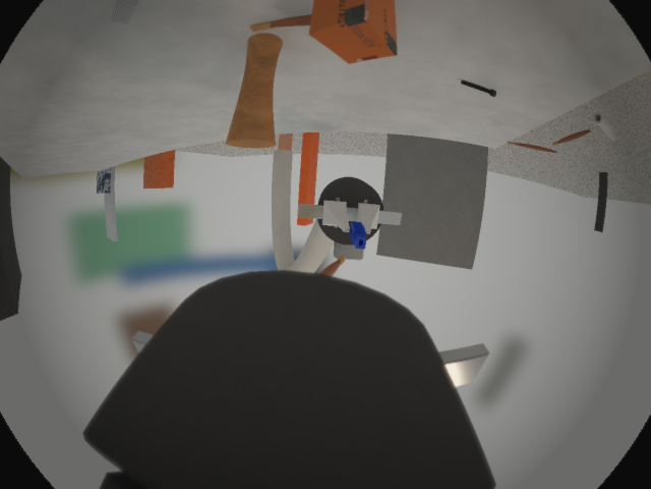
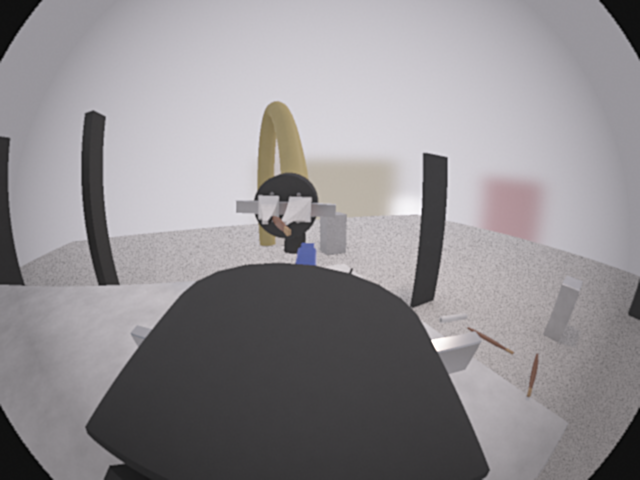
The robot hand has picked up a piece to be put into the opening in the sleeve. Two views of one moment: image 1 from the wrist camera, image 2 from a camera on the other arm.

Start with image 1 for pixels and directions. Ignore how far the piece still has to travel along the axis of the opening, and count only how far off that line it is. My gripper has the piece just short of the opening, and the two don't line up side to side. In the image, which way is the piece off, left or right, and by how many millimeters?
Left, 16.2 mm
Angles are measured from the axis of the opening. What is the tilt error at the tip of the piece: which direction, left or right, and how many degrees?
Right, 17°
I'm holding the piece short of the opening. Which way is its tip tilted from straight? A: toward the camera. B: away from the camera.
B
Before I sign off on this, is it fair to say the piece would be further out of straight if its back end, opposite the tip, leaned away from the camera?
No
